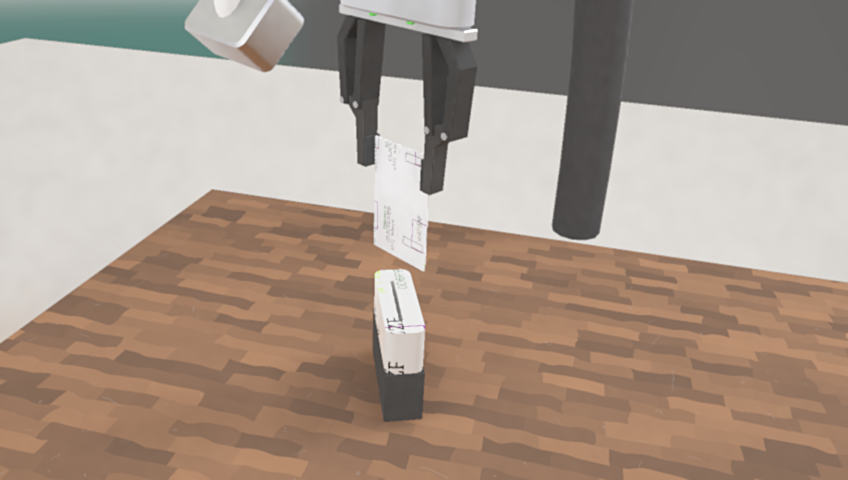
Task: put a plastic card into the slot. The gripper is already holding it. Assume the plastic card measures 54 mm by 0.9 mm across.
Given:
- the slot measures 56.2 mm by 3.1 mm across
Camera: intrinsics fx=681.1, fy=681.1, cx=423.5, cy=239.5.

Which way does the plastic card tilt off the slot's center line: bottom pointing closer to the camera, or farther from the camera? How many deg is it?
0 deg
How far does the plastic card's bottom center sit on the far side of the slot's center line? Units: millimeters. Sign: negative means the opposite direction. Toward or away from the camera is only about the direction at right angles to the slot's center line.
0
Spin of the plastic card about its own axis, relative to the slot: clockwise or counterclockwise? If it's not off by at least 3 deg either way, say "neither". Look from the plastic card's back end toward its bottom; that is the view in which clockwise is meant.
Counterclockwise
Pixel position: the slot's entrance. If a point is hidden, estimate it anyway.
(396, 299)
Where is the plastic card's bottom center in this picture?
(398, 257)
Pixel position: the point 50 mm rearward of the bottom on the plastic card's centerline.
(400, 194)
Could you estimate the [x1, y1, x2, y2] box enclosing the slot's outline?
[389, 280, 403, 319]
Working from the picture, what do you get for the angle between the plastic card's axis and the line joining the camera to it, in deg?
61 deg
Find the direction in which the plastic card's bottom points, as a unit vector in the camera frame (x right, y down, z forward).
[-0.05, 0.89, 0.46]
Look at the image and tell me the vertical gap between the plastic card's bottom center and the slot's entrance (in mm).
36 mm
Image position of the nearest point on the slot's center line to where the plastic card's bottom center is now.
(397, 257)
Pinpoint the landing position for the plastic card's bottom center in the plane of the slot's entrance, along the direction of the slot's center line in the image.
(397, 299)
